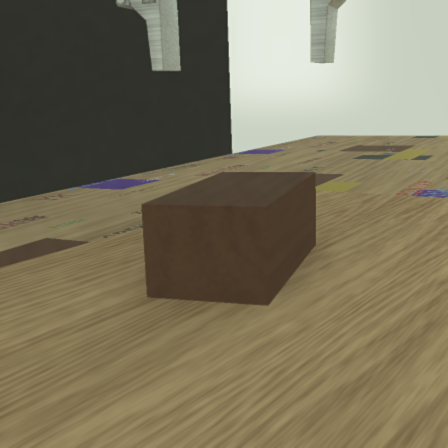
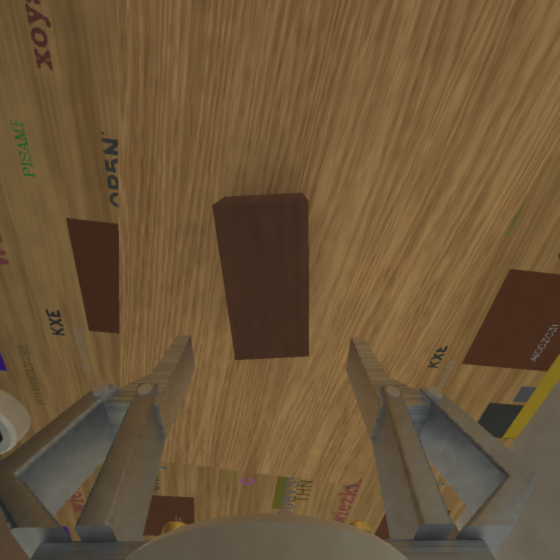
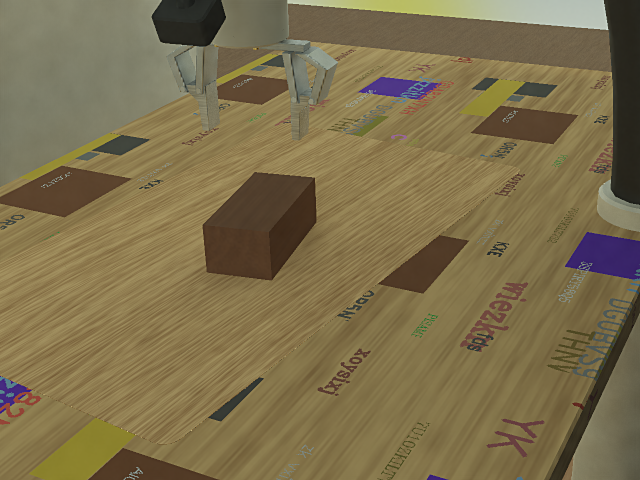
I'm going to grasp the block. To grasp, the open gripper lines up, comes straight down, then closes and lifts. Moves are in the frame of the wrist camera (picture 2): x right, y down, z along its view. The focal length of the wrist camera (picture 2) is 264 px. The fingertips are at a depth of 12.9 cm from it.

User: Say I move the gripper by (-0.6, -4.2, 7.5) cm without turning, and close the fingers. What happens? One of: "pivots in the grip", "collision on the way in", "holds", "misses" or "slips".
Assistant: holds
